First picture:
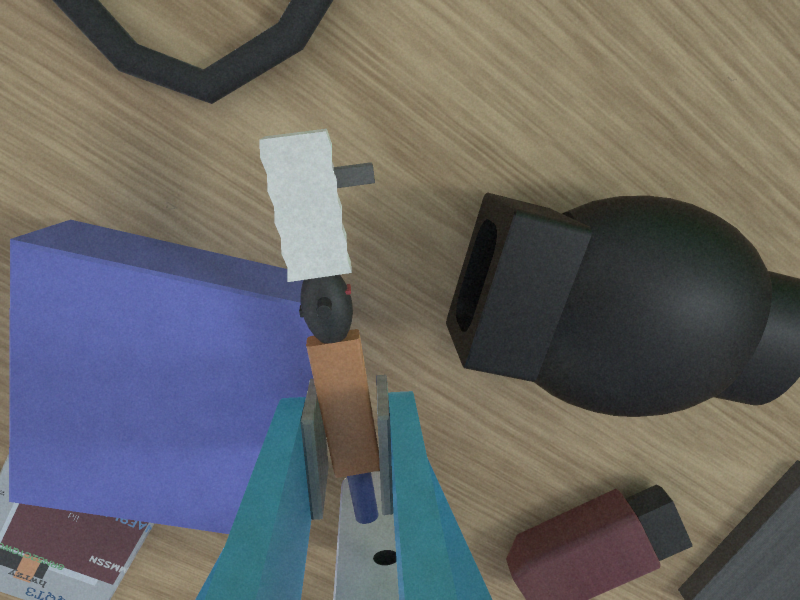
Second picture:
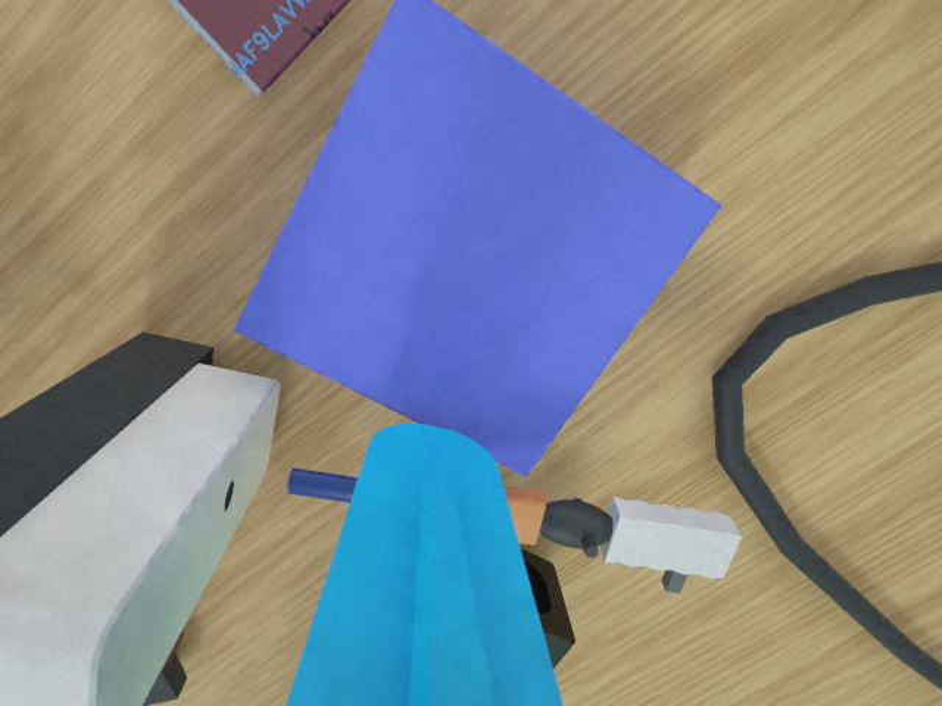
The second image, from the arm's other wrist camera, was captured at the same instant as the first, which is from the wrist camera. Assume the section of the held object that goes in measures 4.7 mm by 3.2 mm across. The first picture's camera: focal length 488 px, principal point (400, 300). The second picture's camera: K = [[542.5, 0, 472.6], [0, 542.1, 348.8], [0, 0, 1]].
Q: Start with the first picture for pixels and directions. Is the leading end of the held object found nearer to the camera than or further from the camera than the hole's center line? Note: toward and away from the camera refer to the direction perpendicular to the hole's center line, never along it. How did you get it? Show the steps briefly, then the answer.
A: The first picture: tip at (367, 517), hole at (386, 557)
The second picture: tip at (290, 480), hole at (229, 495)
Let g be the gap along the axis, d the offset away from the first picture's camera, and s the offset to the right in the first picture
s ≈ -3.4 mm
In the first picture it looks 7.5 mm out along the axis: 0.67 g + 0.74 d + 0.02 s = 7.5
In the second picture it looks 8.5 mm out along the axis: 0.98 g + 0.16 d + 0.13 s = 8.5
Solving: g = 8.7 mm, d = 2.3 mm
Answer: further

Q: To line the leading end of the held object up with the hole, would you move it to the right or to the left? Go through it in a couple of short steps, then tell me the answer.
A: Tip at (367, 517), hole at (386, 557)
Gap along the axis ≈ 8.8 mm
Pushed straight in, it lands at (369, 550)
Its miss has a component of 16.5 px to the left
Scale that way ≈ 4.8 px/mm
Offset = 16.5 / 4.8 = 3.4 mm
Answer: right

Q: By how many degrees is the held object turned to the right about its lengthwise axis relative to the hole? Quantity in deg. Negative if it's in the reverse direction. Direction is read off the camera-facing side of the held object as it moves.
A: 3

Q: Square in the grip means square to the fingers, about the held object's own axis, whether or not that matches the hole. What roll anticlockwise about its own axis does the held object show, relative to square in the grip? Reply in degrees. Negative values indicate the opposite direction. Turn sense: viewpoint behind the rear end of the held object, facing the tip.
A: 3

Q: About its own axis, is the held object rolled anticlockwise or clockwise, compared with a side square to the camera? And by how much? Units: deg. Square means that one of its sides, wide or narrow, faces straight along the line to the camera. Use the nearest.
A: 6 deg clockwise

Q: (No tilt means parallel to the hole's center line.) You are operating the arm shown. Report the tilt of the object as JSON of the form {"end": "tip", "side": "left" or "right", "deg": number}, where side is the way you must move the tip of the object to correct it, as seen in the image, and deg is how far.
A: {"end": "tip", "side": "left", "deg": 5}

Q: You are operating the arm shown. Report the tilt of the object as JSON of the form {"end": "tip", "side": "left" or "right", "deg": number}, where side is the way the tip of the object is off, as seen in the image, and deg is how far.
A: {"end": "tip", "side": "right", "deg": 5}

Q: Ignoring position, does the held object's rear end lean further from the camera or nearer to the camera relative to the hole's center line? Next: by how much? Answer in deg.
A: 4 deg nearer

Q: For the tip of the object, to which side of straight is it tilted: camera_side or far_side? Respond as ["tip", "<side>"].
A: ["tip", "far_side"]
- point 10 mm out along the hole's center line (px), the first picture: (384, 519)
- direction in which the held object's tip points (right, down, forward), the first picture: [0.11, 0.91, 0.41]
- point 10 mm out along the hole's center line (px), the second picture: (291, 507)
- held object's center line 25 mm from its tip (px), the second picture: (439, 503)
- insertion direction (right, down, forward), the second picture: [-0.96, -0.22, -0.15]
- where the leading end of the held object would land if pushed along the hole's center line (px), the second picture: (236, 470)

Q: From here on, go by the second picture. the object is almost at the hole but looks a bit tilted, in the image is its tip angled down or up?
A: its tip is angled down.

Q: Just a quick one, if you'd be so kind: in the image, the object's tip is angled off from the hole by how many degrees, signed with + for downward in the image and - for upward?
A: +2°
